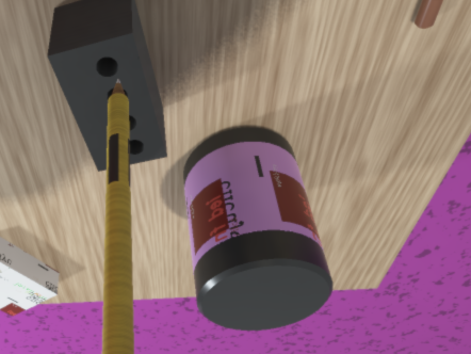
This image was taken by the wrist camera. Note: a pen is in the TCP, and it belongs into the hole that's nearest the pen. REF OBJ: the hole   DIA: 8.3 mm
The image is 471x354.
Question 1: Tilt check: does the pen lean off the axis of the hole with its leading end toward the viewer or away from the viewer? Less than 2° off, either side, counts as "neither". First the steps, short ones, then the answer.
If it were straight, the pen would be seen about 34° from end-on
It's seen about 31° from end-on
Its rear end leans 34 - 31 = 3° toward the viewer, so its leading end points away from the viewer
=> away
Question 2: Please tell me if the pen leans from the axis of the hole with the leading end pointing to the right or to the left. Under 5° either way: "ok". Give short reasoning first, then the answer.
Leading end at [118, 79]
50 mm back along its center line: [118, 169]
If it were straight, that would be at [118, 177]
The difference has a component of 0.2 px to the left
At about 3.28 px/mm, that's 0.2 / 3.28 = 0.1 mm
Its rear end leans asin(0.1 / 50) = 0° that way
=> ok
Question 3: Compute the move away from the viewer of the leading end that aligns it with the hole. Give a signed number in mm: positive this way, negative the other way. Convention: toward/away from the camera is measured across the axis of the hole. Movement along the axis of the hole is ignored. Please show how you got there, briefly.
Leading end at [118, 79], hole at [107, 67]
Gap along the axis ≈ 6.2 mm
Pushed straight in, it lands at [118, 69]
Its miss has a component of 2.6 px away from the viewer
Scale that way ≈ 2.4 px/mm
Offset = 2.6 / 2.4 = 1.1 mm
=> -1.1
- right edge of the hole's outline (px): [118, 67]
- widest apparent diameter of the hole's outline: 22 px
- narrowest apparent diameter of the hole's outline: 20 px
